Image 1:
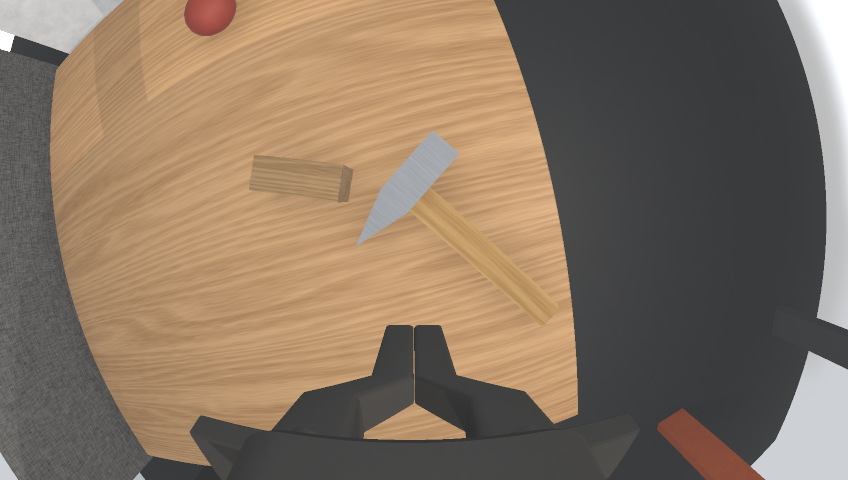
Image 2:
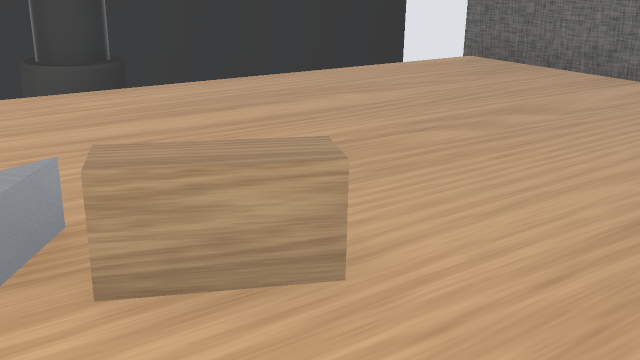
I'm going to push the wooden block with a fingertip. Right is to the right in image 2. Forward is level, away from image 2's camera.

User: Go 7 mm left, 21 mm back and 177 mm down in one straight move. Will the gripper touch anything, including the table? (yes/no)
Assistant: no
